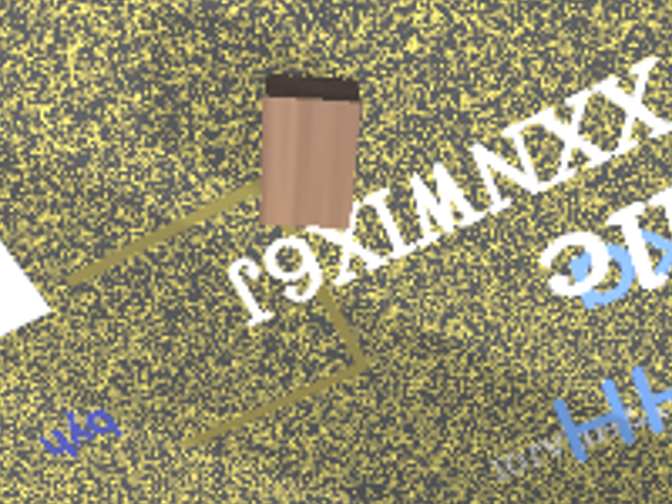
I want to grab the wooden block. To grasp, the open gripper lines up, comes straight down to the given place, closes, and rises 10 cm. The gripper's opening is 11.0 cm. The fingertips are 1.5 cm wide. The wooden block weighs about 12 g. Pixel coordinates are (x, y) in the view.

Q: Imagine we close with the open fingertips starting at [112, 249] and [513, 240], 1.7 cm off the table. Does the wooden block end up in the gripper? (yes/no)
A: no
